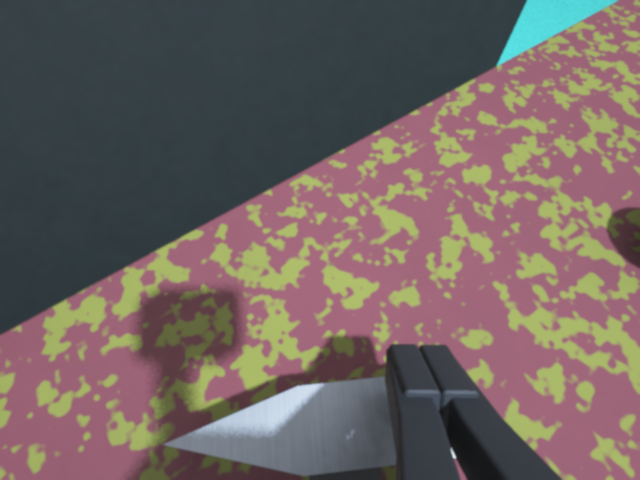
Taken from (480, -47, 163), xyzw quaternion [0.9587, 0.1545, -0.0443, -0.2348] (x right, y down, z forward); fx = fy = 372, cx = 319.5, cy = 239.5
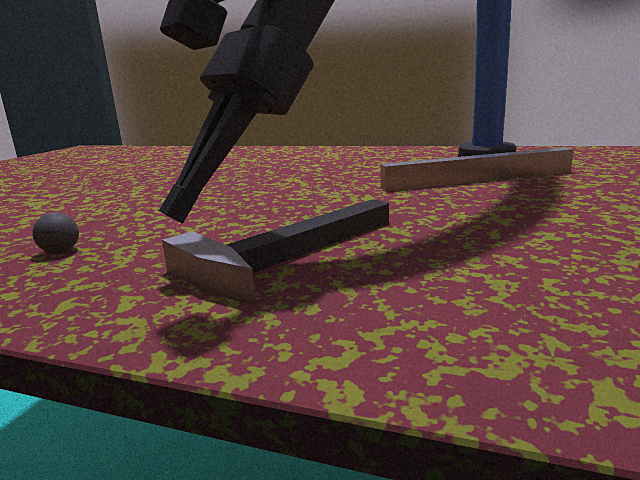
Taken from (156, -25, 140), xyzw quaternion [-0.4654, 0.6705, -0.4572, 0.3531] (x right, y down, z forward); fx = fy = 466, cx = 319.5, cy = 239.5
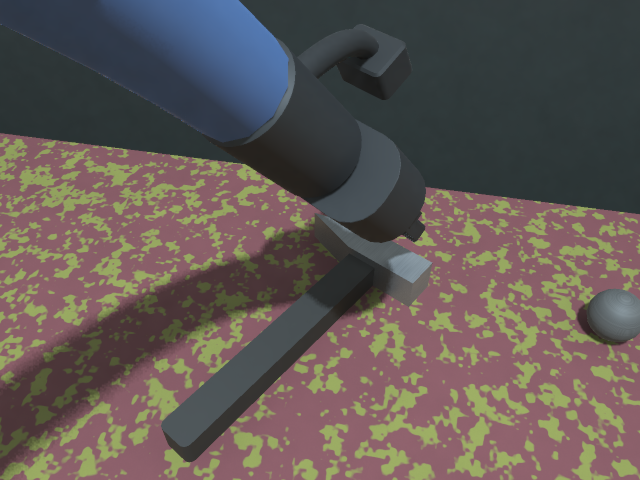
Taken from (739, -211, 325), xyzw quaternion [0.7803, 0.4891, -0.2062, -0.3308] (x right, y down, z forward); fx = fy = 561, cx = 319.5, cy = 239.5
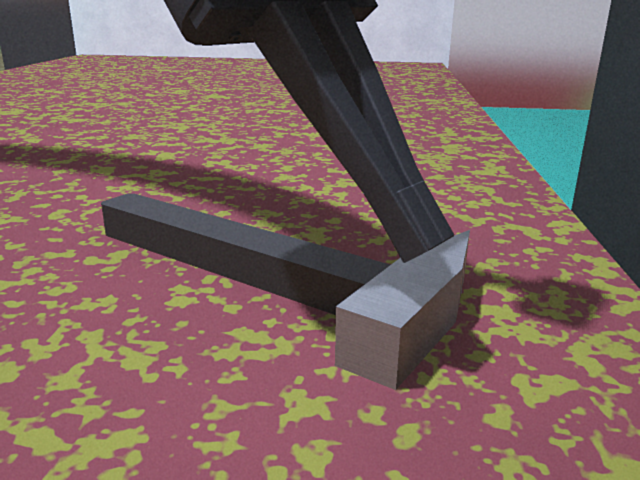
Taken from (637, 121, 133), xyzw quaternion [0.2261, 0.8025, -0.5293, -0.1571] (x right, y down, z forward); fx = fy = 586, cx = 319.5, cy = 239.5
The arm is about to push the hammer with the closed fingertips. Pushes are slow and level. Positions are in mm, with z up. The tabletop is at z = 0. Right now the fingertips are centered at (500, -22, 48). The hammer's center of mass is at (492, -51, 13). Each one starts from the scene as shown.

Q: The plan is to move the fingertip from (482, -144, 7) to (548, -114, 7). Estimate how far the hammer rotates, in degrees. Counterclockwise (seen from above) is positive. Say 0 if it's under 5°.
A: 30

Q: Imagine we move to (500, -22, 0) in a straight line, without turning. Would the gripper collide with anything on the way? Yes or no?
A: Yes
